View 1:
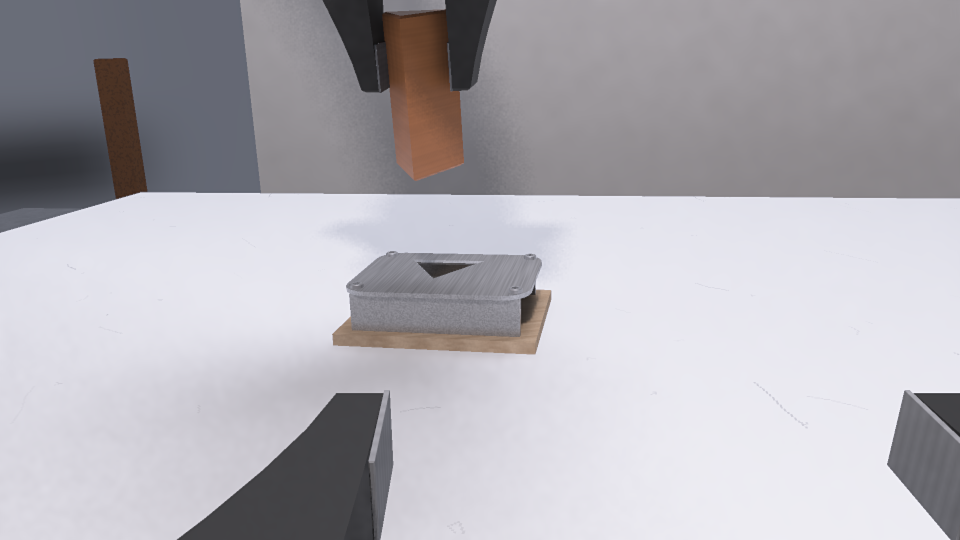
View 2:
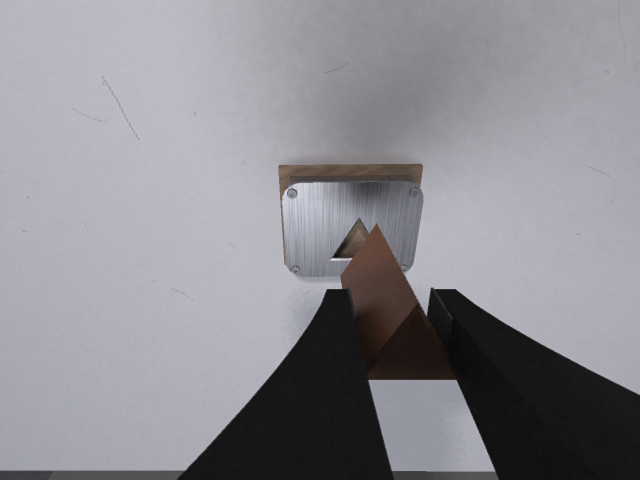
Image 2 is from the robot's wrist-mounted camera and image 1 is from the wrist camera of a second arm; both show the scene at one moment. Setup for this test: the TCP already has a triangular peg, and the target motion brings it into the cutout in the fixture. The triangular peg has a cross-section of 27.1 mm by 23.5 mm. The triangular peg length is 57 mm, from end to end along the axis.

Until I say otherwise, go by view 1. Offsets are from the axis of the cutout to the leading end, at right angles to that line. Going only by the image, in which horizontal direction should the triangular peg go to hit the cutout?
Rightward
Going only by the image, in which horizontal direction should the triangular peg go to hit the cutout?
Rightward
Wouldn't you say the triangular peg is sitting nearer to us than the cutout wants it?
Yes
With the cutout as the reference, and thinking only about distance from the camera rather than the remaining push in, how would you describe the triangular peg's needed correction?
Further from the camera
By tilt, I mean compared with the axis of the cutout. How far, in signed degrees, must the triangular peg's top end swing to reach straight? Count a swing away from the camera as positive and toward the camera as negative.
+7°
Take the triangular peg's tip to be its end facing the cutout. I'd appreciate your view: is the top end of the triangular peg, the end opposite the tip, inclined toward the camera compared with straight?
Yes
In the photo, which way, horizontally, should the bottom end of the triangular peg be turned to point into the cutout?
Left
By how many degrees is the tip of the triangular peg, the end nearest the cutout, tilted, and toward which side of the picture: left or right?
2° to the right
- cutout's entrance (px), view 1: (443, 266)
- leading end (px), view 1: (425, 170)
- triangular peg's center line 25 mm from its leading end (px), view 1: (419, 104)
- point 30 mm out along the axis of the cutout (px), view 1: (440, 195)
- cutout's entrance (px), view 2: (357, 246)
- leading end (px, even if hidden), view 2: (373, 258)
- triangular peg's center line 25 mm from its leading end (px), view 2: (386, 290)
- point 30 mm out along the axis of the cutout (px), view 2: (364, 279)
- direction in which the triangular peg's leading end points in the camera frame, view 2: [0.00, -0.36, 0.93]
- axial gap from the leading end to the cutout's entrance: 43.6 mm
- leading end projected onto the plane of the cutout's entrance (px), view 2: (360, 212)
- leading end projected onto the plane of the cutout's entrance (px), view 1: (430, 280)
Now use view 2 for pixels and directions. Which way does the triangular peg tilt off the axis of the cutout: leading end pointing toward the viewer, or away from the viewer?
away
